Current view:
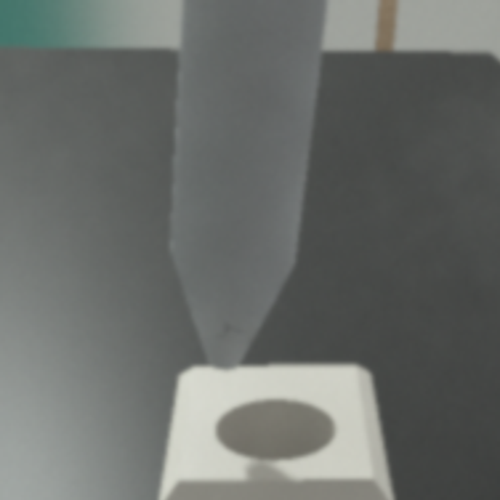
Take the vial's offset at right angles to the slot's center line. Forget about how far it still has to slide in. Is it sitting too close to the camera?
No

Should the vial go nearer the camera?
Yes

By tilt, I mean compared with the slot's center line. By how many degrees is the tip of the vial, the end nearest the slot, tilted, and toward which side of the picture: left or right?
7.6° to the left

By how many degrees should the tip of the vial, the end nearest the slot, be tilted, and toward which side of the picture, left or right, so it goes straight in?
7.6° to the right

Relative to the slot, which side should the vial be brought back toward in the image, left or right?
Right

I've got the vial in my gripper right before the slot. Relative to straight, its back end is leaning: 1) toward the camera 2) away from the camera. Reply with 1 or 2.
2

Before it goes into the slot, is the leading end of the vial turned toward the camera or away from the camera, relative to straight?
toward

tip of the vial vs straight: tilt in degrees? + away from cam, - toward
-5.4°
